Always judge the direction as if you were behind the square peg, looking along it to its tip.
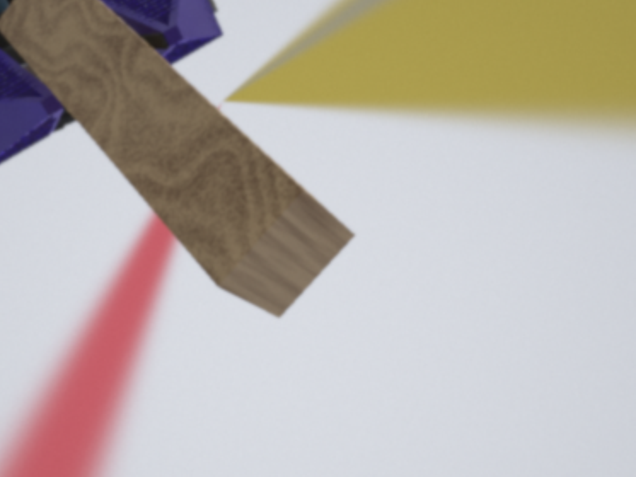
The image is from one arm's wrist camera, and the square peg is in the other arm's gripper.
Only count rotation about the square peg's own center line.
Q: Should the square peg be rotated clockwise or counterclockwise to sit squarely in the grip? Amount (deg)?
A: counterclockwise, 26°

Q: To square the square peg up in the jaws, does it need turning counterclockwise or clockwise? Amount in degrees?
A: counterclockwise, 26°

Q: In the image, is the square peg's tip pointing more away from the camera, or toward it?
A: toward
